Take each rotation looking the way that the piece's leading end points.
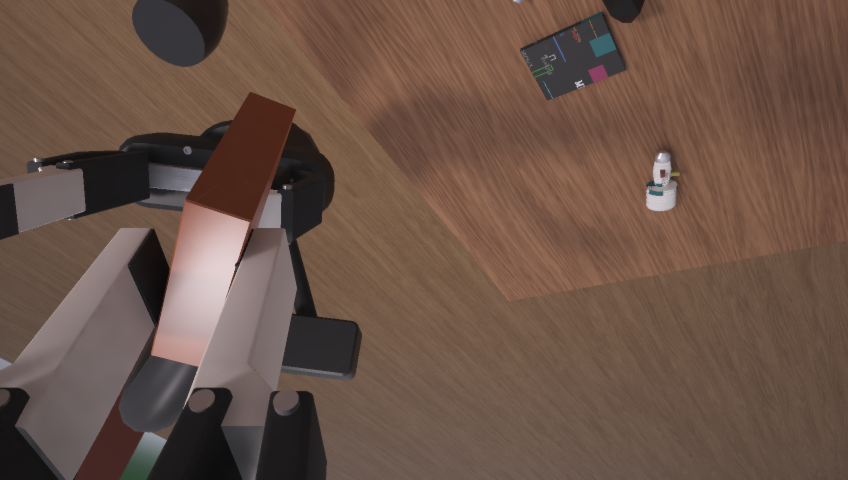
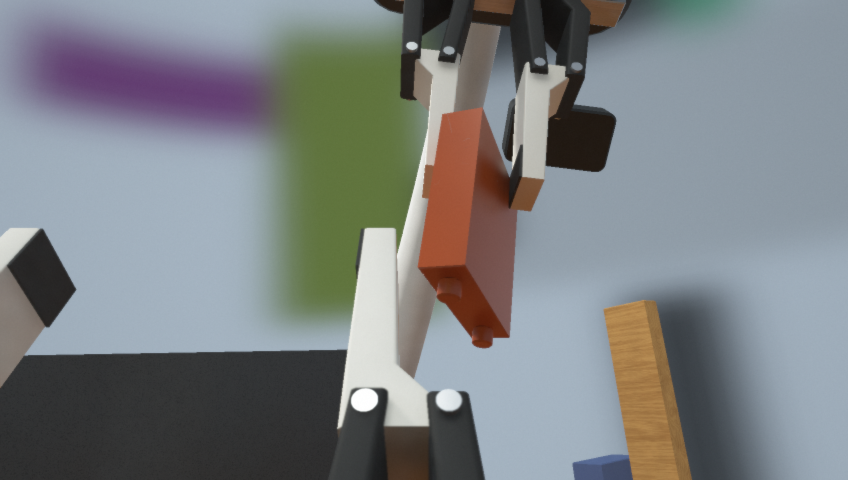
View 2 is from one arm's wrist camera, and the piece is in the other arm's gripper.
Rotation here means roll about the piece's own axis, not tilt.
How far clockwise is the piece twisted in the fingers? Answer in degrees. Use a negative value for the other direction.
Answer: +24
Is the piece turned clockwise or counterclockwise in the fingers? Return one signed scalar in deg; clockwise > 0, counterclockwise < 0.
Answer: +24
